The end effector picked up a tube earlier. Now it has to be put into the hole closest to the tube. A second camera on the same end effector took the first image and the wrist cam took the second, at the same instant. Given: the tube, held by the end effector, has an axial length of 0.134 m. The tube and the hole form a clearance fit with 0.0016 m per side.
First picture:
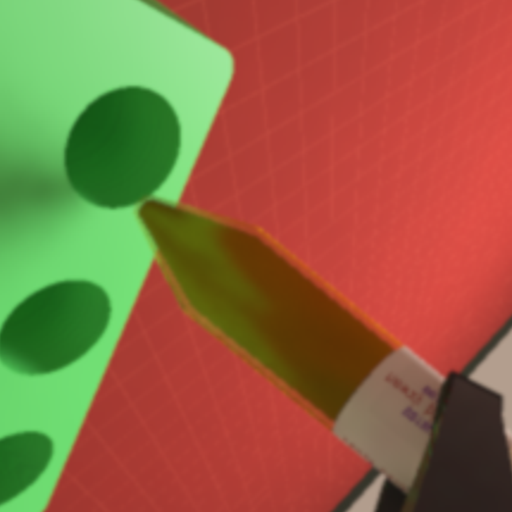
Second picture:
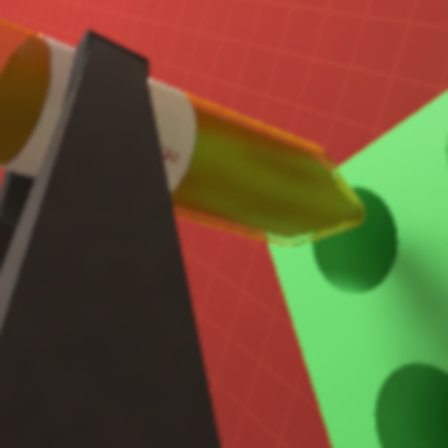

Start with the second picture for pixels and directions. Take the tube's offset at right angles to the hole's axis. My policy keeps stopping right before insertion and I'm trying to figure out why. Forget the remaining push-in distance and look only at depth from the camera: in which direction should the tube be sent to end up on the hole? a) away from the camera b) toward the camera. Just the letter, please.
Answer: a

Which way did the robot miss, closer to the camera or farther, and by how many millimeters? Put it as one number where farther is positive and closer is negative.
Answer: -6.3 mm

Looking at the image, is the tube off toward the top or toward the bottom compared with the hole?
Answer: It's off toward the top of the image.

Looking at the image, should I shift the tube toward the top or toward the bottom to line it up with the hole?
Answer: Shift it toward the bottom of the image.

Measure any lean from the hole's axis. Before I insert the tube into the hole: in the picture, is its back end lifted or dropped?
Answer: Lifted
